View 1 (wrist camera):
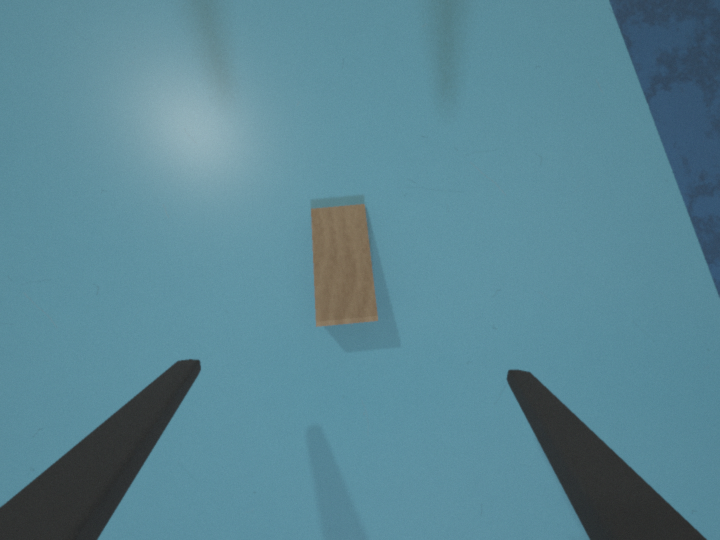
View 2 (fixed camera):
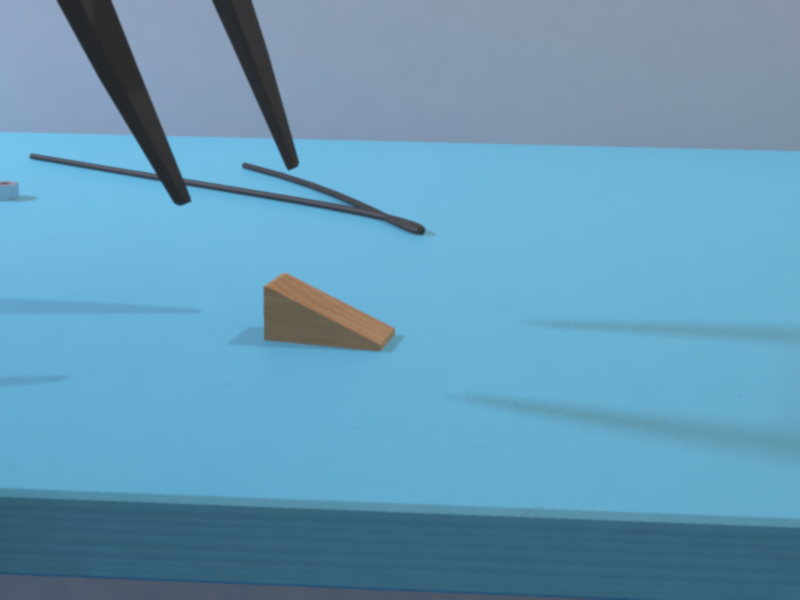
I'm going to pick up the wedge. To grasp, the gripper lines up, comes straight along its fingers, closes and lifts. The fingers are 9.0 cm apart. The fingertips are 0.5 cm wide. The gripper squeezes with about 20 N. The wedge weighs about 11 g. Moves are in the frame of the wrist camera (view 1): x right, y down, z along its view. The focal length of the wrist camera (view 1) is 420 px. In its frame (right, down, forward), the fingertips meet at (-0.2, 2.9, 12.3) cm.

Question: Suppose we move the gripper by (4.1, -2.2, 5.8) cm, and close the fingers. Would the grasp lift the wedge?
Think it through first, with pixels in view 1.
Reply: Open fingertips: (346, 283) and (554, 290)
Their height above the table: 1.1 cm
Way in: a finger hits the wedge at (343, 298).
Answer: No.
